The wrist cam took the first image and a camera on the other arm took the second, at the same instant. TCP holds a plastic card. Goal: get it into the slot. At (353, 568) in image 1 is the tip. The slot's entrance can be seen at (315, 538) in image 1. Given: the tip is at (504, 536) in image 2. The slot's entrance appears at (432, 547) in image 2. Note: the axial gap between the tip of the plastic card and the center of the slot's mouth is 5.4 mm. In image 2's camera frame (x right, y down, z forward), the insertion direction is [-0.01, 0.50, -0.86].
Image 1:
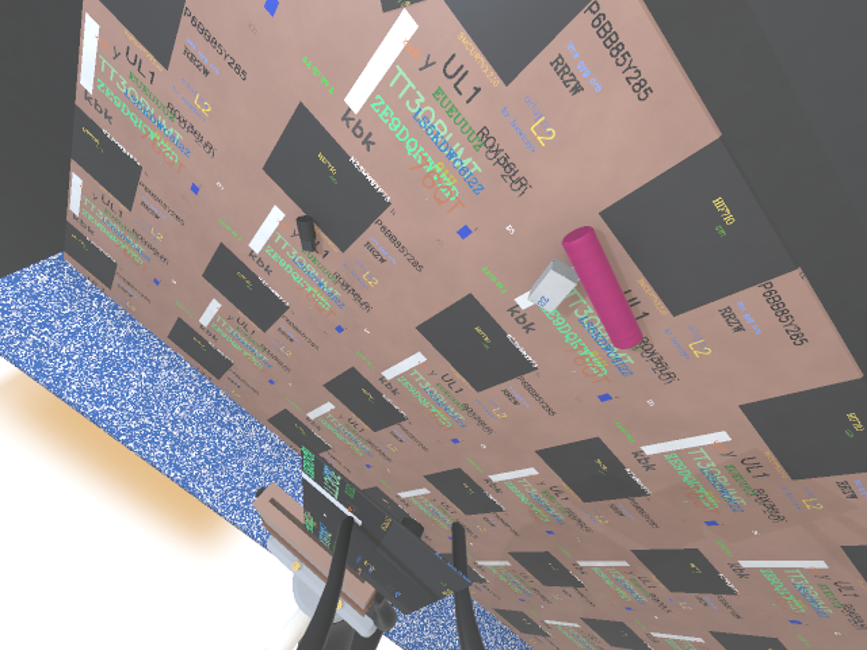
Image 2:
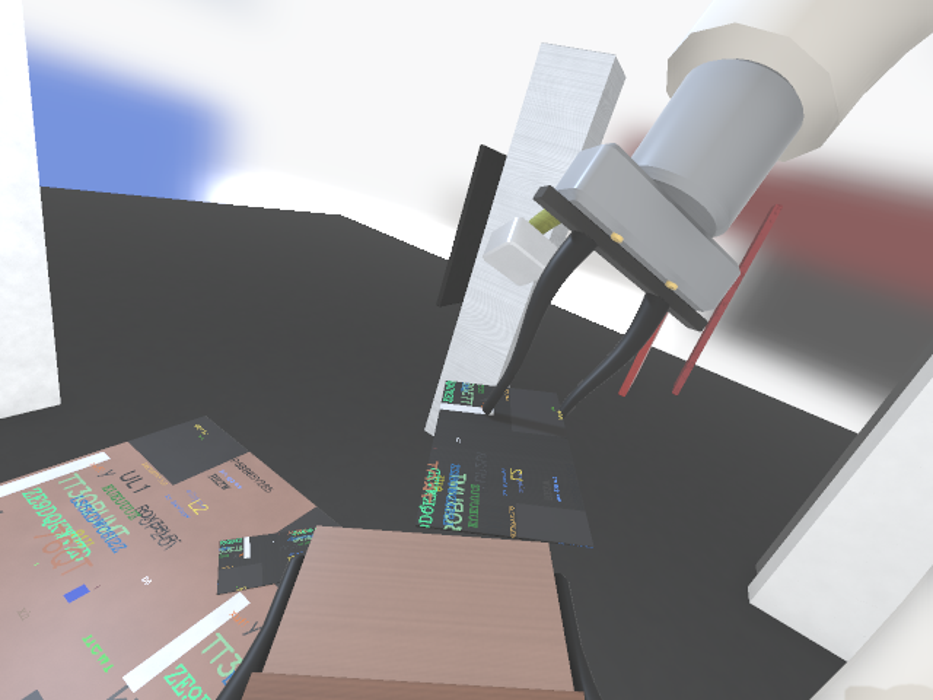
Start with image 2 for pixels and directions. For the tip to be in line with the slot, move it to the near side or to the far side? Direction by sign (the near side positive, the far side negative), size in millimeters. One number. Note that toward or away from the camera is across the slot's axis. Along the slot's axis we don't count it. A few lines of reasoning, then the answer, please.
Image 2: tip at (504, 536), slot at (432, 547)
Image 1: tip at (353, 568), slot at (315, 538)
Let g be the gap along the axis, d the offset away from image 2's camera, and s the offset to the right in image 2
s ≈ 21.0 mm
In image 2 it looks 4.3 mm out along the axis: 0.83 g - 0.56 d + 0.05 s = 4.3
In image 1 it looks 9.2 mm across the axis (right is positive): 0.94 d + 0.34 s = 9.2
Solving: g = 5.4 mm, d = 2.2 mm
So: 2.2

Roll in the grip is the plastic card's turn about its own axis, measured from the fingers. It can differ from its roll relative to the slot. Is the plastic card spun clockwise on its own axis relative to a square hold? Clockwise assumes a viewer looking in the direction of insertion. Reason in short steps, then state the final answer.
Across its tip, its midline runs from (419, 526) to (588, 547)
Square in the fingers, that would run from (434, 495) to (567, 574)
So it's rolled about 32° clockwise
So: yes

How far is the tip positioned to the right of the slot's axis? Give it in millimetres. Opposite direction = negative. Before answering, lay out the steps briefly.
Tip at (504, 536), slot at (432, 547)
Gap along the axis ≈ 5.4 mm
Pushed straight in, it lands at (505, 553)
Its miss has a component of 72.8 px right
Scale that way ≈ 3.46 px/mm
Offset = 72.8 / 3.46 = 21.0 mm
So: 21.0

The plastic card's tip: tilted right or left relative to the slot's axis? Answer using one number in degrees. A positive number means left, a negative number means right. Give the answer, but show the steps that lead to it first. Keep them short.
Tip at (504, 536)
50 mm back along its center line: (501, 433)
If it were straight, that would be at (496, 426)
The difference has a component of 6.2 px right
At about 2.47 px/mm, that's 6.2 / 2.47 = 2.5 mm
Its back end leans asin(2.5 / 50) = 3° that way, so its tip points left
So: 3

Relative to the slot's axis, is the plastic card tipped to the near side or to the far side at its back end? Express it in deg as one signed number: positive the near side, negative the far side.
-4

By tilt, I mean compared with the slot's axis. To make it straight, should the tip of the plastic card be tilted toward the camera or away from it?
The tip should be tilted 4° away from the camera.

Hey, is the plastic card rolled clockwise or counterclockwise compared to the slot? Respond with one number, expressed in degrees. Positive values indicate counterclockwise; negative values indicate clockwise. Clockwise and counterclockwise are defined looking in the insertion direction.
0

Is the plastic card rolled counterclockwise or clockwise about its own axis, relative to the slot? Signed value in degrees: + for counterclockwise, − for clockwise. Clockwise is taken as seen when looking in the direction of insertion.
0
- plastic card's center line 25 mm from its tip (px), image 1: (359, 556)
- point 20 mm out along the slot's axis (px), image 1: (311, 528)
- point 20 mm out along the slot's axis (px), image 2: (437, 492)
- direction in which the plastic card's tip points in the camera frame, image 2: [-0.06, 0.44, -0.89]
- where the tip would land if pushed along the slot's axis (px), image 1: (353, 570)
